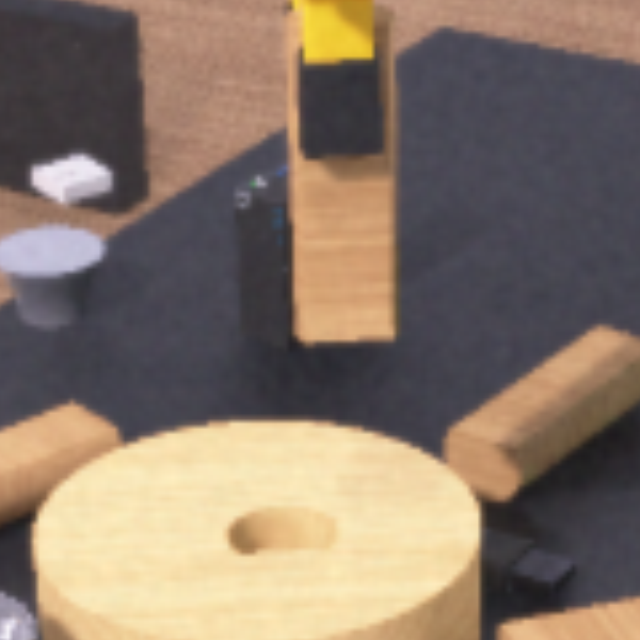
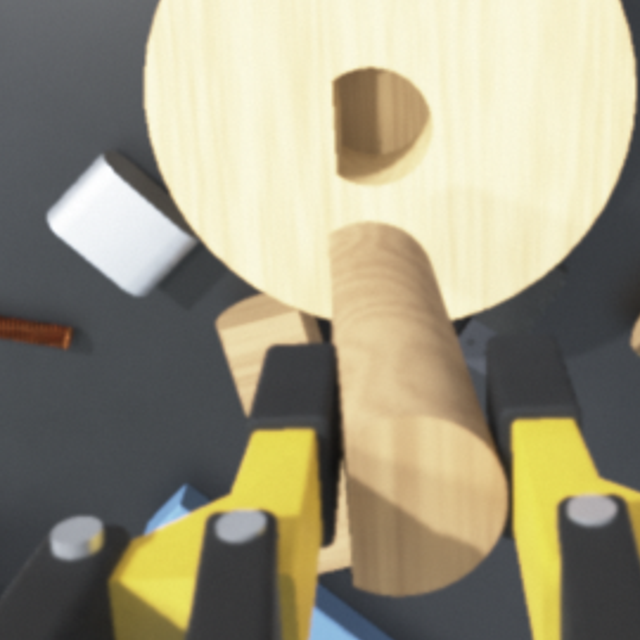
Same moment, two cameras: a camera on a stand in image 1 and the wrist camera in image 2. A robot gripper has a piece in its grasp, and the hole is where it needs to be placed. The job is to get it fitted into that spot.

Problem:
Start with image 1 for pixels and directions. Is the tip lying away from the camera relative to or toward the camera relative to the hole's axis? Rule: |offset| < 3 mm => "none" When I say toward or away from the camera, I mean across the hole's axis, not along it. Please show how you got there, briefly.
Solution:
Image 1: tip at (347, 329), hole at (283, 533)
Image 2: tip at (368, 284), hole at (371, 127)
Let g be the gap along the axis, d the offset away from image 1's camera, and s the offset to the right in image 1
s ≈ 15.9 mm
In image 1 it looks 44.5 mm out along the axis: 0.87 g + 0.5 d - 0.01 s = 44.5
In image 2 it looks 1.9 mm across the axis (right is positive): 1.0 d + 0.06 s = 1.9
Solving: g = 50.8 mm, d = 0.9 mm
So: none

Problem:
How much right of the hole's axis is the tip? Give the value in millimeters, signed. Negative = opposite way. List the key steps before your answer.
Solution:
Tip at (347, 329), hole at (283, 533)
Gap along the axis ≈ 50.9 mm
Pushed straight in, it lands at (352, 529)
Its miss has a component of 69.3 px right
Scale that way ≈ 4.35 px/mm
Offset = 69.3 / 4.35 = 15.9 mm
So: +15.9

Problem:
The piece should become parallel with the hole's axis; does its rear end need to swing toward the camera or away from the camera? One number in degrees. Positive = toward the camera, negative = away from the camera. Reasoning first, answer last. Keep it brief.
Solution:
If it were straight, the piece would be seen about 64° from end-on
It's seen about 69° from end-on
Its rear end leans 69 - 64 = 5° away from the camera, so its tip points toward the camera
So: +5
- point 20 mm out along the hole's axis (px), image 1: (280, 457)
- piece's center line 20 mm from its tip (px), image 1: (345, 243)
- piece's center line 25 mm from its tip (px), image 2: (378, 343)
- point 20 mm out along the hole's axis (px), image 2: (369, 150)
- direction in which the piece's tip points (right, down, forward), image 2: [-0.13, -0.27, 0.95]
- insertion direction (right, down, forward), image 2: [-0.05, -0.27, 0.96]
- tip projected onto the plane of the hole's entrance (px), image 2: (374, 199)

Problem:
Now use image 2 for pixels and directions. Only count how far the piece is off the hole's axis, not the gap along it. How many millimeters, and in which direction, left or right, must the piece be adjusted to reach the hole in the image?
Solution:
1.7 mm, left

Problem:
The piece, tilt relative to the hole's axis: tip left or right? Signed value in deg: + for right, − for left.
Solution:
-5
